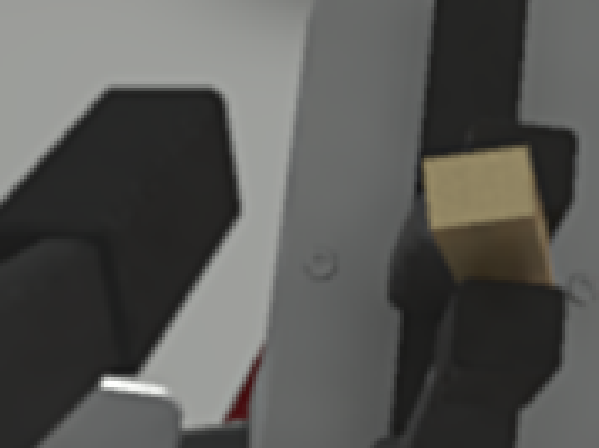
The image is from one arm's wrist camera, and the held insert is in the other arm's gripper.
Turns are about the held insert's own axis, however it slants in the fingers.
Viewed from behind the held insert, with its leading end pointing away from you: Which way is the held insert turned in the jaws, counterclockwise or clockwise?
Clockwise
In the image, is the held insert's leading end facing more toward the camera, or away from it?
Toward
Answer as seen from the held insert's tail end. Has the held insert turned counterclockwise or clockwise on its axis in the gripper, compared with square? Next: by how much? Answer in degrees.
Clockwise, 11 degrees
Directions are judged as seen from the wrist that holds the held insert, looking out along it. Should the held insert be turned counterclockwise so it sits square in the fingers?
Yes
